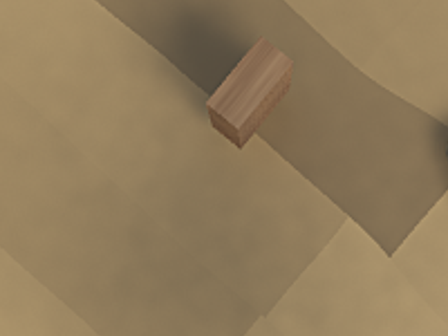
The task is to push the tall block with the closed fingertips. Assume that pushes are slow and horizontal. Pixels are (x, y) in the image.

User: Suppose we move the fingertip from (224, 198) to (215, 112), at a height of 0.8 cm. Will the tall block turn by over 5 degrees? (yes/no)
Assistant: yes
